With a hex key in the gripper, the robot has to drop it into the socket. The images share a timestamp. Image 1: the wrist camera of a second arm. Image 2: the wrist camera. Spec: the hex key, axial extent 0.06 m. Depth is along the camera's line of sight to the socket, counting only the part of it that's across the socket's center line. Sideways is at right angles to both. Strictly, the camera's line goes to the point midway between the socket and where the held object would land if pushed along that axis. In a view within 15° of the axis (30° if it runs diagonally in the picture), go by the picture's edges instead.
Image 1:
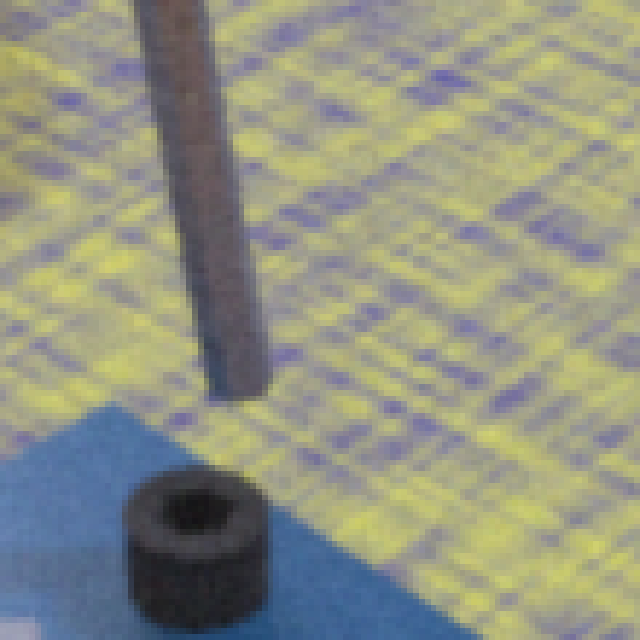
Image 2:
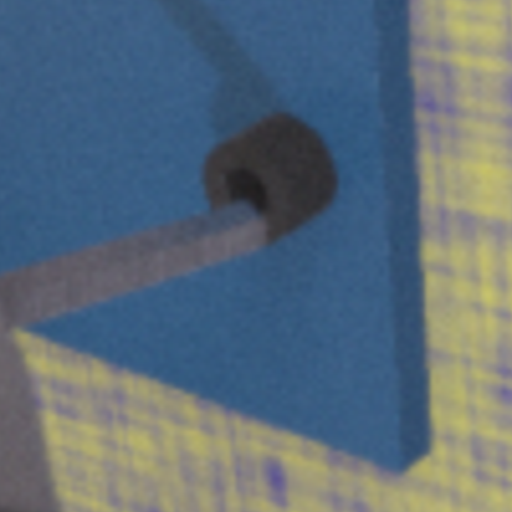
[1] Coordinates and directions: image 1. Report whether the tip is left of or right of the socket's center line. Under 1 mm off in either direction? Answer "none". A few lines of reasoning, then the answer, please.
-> Tip at (242, 390), socket at (196, 511)
Gap along the axis ≈ 6.9 mm
Pushed straight in, it lands at (243, 467)
Its miss has a component of 48.9 px right
Scale that way ≈ 13.86 px/mm
Offset = 48.9 / 13.86 = 3.5 mm
Final answer: Right
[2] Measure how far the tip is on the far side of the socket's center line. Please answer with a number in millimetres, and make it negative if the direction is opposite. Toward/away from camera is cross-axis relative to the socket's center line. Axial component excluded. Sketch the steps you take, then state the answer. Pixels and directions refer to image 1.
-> Image 1: tip at (242, 390), socket at (196, 511)
Image 2: tip at (246, 227), socket at (245, 194)
Let g be the gap along the axis, d the offset away from image 1's camera, and s the offset to the right in image 1
s ≈ 3.5 mm
In image 1 it looks 8.4 mm out along the axis: 0.78 g + 0.62 d - 0.01 s = 8.4
In image 2 it looks 1.5 mm out along the axis: 0.75 g - 0.65 d - 0.13 s = 1.5
Solving: g = 6.9 mm, d = 4.9 mm
Final answer: 4.9
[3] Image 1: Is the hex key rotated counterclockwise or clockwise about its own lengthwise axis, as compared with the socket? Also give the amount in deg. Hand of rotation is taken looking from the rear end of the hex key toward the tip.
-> Hard to tell from this view: probably between 21° clockwise and 11° counterclockwise. A closer look or another angle would help.
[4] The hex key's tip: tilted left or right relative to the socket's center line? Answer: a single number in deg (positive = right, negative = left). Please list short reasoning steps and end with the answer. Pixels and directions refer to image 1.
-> Tip at (242, 390)
20 mm back along its center line: (193, 131)
If it were straight, that would be at (235, 150)
The difference has a component of 41.8 px left
At about 14.81 px/mm, that's 41.8 / 14.81 = 2.8 mm
Its rear end leans asin(2.8 / 20) = 8° that way, so its tip points right
Final answer: 8
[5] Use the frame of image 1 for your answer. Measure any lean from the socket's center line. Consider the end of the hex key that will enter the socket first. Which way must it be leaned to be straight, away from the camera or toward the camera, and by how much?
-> Away from the camera, 9°
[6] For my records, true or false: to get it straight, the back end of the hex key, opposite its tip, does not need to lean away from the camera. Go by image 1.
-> True
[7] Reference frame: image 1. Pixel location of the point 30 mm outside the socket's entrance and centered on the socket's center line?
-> (182, 151)
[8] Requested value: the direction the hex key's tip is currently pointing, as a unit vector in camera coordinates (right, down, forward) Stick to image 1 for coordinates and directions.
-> [0.16, 0.83, 0.53]
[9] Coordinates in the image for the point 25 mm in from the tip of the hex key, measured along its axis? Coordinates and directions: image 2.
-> (47, 289)
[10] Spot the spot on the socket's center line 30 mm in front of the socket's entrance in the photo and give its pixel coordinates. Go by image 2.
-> (17, 334)
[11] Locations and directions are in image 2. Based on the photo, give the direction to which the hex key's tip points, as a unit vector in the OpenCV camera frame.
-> [0.67, -0.20, 0.72]
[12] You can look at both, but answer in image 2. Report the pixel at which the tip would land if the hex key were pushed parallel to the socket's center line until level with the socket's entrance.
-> (294, 196)
